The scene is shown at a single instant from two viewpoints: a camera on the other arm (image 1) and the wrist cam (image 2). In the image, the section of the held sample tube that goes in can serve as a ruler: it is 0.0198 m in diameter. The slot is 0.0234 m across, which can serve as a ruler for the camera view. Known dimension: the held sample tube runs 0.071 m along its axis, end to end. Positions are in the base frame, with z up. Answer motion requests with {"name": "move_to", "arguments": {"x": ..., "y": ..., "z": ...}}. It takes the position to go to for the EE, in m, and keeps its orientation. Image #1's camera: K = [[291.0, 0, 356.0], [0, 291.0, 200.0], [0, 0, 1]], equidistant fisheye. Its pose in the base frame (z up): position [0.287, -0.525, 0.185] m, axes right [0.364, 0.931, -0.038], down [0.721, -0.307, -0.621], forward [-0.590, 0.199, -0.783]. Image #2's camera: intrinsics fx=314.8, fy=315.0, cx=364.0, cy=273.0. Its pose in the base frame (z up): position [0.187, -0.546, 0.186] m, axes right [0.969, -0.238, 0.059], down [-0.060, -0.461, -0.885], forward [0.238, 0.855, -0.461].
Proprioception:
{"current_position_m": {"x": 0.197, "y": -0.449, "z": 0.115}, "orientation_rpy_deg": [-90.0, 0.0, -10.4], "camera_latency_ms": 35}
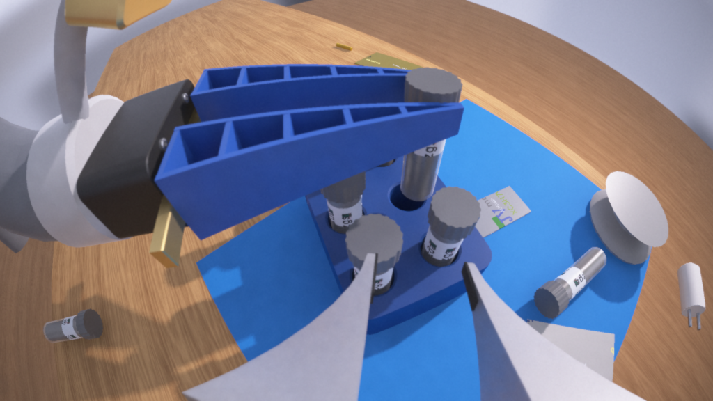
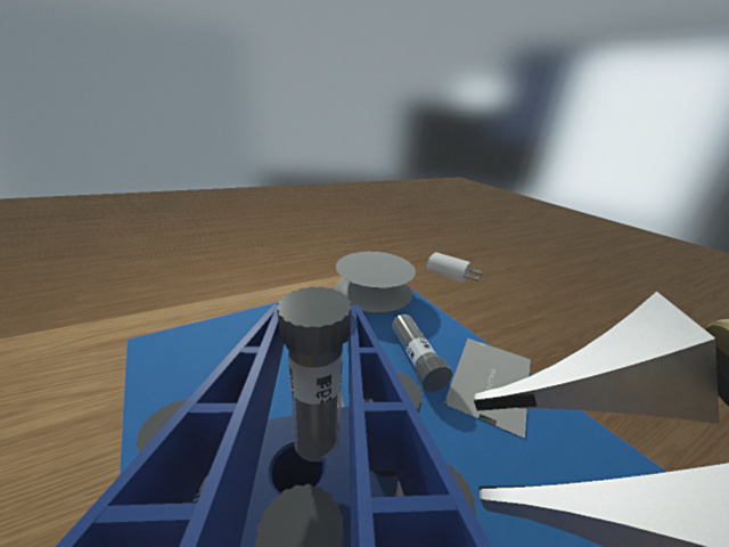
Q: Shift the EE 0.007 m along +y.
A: {"name": "move_to", "arguments": {"x": 0.197, "y": -0.442, "z": 0.115}}

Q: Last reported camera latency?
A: 35 ms

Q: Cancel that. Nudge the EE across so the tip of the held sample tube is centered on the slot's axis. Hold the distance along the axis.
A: {"name": "move_to", "arguments": {"x": 0.188, "y": -0.449, "z": 0.115}}
